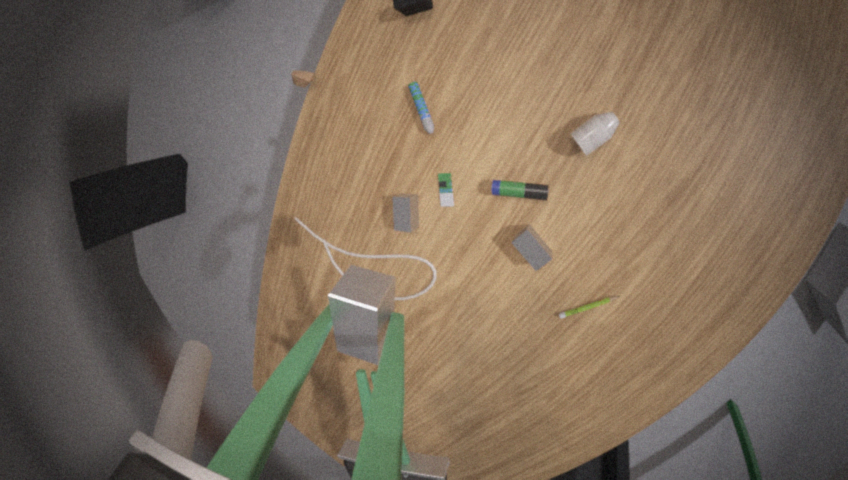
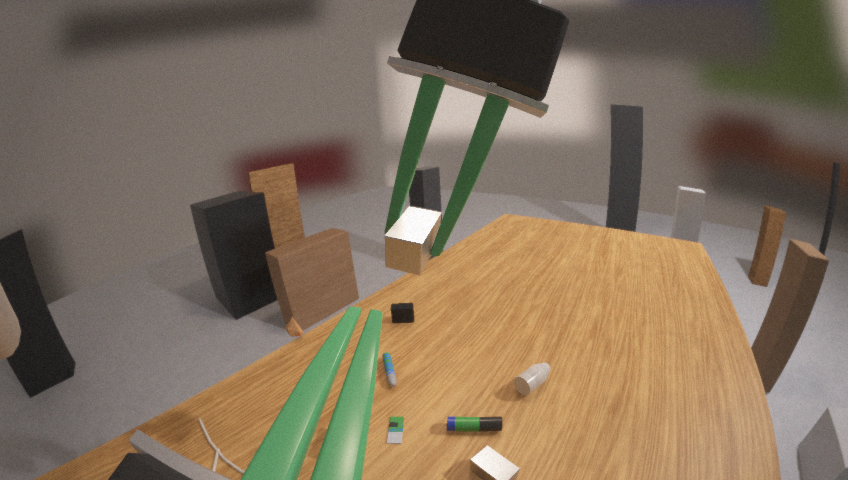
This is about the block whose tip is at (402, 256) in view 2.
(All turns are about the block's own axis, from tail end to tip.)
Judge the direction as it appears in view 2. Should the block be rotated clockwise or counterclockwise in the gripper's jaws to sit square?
clockwise
